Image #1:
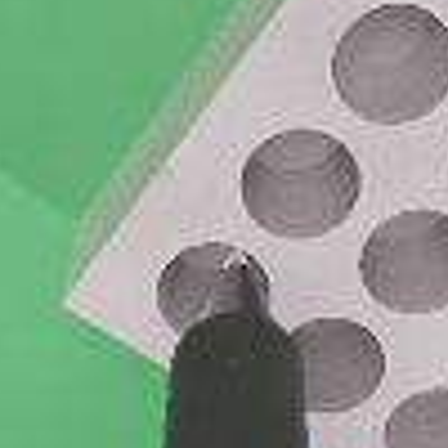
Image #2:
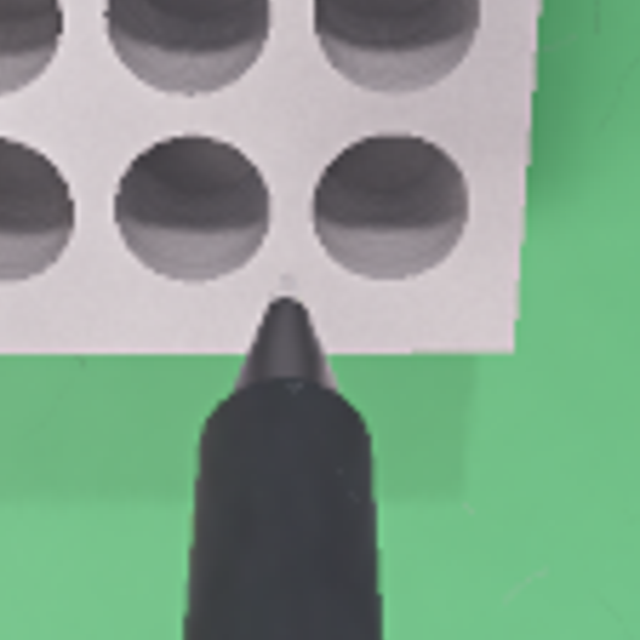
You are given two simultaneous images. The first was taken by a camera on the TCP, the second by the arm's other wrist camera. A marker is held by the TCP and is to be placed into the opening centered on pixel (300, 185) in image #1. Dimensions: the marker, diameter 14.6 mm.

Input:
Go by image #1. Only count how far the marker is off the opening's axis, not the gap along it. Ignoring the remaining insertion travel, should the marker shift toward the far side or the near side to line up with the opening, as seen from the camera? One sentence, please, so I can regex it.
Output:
It should shift toward the near side.

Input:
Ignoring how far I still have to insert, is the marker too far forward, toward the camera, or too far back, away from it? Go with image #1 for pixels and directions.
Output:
It's too far back.

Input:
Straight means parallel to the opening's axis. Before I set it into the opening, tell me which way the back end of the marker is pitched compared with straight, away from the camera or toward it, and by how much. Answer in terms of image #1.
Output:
Toward the camera by 2°

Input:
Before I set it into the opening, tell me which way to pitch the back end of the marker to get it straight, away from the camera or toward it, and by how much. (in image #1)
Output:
Away from the camera by 2°
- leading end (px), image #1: [237, 252]
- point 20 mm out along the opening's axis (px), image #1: [308, 251]
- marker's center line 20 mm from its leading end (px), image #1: [236, 323]
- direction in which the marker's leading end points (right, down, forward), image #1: [0.04, -0.47, 0.88]
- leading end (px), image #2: [287, 279]
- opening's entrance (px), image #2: [192, 210]
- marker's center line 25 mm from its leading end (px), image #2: [285, 412]
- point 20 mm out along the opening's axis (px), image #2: [185, 297]
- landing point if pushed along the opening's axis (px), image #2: [286, 242]
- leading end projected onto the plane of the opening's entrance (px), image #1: [236, 224]
